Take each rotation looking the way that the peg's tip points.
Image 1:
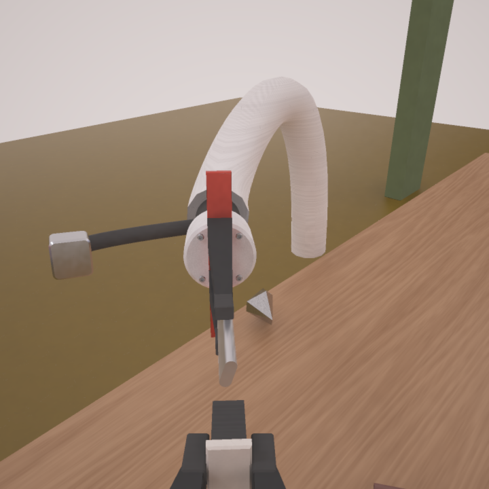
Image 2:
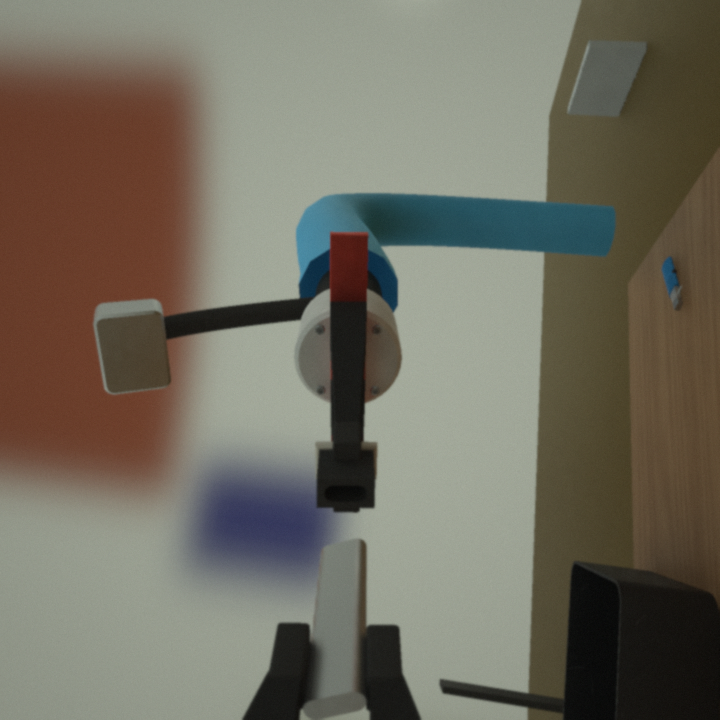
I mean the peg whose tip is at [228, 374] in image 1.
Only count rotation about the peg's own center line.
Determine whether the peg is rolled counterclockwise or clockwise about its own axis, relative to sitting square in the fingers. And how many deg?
18 degrees counterclockwise
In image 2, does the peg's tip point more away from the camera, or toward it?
Away
